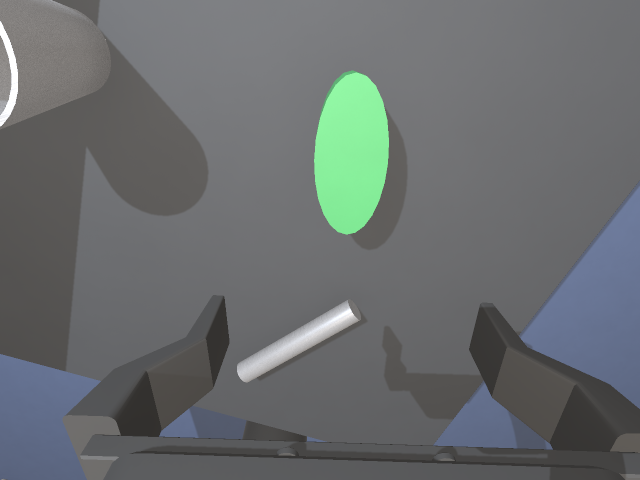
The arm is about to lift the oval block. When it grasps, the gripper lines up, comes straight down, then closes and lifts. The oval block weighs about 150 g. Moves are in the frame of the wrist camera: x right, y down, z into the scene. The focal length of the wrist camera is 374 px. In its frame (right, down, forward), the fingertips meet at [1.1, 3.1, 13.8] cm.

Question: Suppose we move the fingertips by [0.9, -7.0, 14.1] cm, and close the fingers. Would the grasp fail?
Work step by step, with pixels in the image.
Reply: Open fingertips: [285, 186] and [407, 189]
Their height above the table: 1.7 cm
Way in: clear.
The fingers overlap it by 2.4 cm from their tips.
Width at the pads: 4.5 cm
Once gripped, the pads press on it about 10° from head-on.
Weight: about 150 g
Center of mass: [349, 153], 2.6 cm horizontally from the middle of where it's gripped
The pads can hold that.
Answer: No.
